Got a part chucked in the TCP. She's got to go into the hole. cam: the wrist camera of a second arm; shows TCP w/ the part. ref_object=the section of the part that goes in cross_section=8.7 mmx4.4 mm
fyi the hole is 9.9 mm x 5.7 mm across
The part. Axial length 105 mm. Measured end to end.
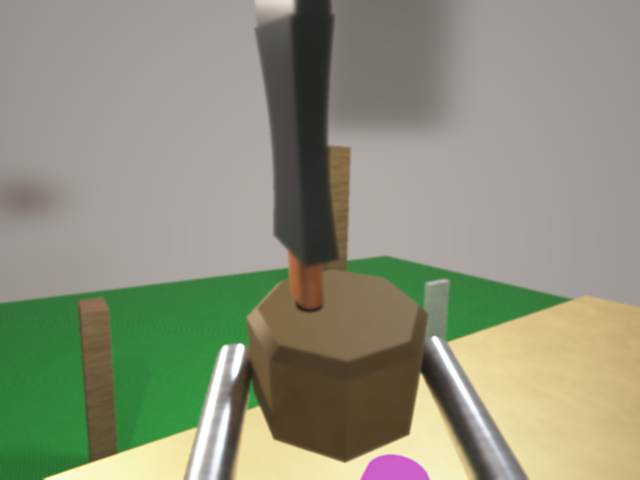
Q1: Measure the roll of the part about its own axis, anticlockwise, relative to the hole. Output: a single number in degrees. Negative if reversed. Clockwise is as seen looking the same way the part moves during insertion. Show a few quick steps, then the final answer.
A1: Across its tip, its midline runs from (296, 299) to (317, 294)
Matched to the hole, that would run from (295, 297) to (318, 296)
So it's rolled about 22° anticlockwise
Final answer: 22

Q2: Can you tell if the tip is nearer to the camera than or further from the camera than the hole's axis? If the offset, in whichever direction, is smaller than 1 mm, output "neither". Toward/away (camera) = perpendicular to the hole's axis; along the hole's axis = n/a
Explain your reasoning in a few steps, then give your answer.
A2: Tip at (306, 296), hole at (309, 299)
Gap along the axis ≈ 8.7 mm
Pushed straight in, it lands at (307, 335)
Its miss has a component of 36.2 px nearer to the camera
Scale that way ≈ 2.71 px/mm
Offset = 36.2 / 2.71 = 13.4 mm
Final answer: Nearer

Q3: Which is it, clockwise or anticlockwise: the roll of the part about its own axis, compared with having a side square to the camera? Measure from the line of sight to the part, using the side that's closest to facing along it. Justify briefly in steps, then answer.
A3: Across its tip, its midline runs from (296, 299) to (317, 294)
Square to the camera, that would run from (295, 297) to (318, 296)
So it's rolled about 21° anticlockwise
Final answer: Anticlockwise

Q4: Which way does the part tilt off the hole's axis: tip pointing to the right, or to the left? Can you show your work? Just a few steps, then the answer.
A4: Tip at (306, 296)
30 mm back along its center line: (297, 130)
If it were straight, that would be at (305, 130)
The difference has a component of 8.2 px to the left
At about 6.43 px/mm, that's 8.2 / 6.43 = 1.3 mm
Its rear end leans asin(1.3 / 30) = 2° that way, so its tip points to the right
Final answer: Right

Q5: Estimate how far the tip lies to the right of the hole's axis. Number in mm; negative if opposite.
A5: -0.6

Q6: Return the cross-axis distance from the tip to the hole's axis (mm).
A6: 13.4

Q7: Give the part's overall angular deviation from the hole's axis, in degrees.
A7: 2
